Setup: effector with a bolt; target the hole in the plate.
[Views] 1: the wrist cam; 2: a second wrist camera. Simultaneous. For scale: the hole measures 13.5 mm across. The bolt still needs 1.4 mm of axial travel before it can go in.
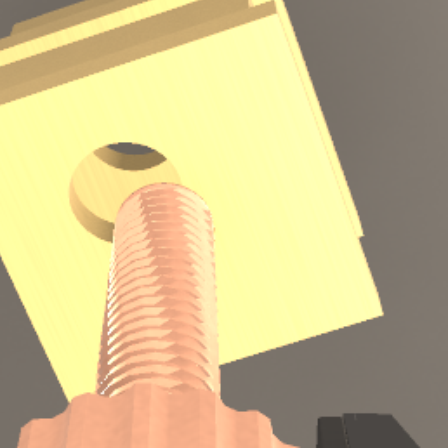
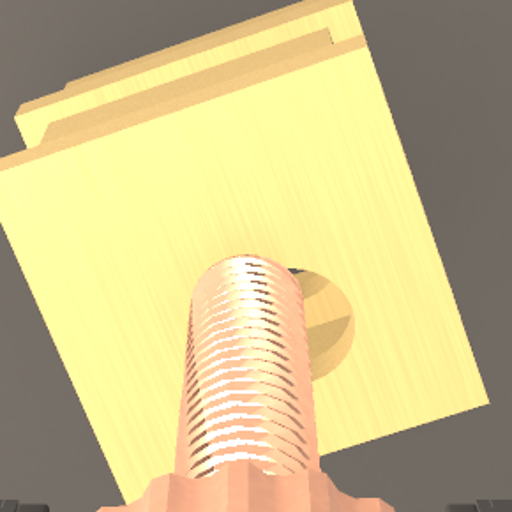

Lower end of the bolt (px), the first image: (164,225)
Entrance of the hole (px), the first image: (126,194)
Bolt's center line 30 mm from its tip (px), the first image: (158,377)
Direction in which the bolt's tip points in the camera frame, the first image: [-0.02, -0.35, 0.94]
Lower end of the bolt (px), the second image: (247,304)
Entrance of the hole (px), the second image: (290,327)
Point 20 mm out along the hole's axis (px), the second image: (297,431)
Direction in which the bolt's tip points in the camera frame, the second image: [0.00, -0.29, 0.96]
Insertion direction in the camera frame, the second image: [0.00, -0.29, 0.96]
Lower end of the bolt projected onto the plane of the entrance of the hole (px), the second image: (247,298)
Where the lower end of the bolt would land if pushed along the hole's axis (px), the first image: (164,219)
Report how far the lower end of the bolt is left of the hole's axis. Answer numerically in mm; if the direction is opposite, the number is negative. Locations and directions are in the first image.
-4.8
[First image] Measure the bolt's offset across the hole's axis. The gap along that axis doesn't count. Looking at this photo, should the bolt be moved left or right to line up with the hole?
It should be moved left.
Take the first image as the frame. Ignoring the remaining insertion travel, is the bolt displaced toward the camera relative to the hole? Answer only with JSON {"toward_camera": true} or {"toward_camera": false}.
{"toward_camera": false}
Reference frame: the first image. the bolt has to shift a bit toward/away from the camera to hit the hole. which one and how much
toward, 3.0 mm
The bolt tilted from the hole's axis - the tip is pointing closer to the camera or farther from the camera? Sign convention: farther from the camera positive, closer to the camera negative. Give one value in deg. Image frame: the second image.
0
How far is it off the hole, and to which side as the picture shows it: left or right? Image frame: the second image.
4.4 mm to the left
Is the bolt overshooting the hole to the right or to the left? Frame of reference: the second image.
left
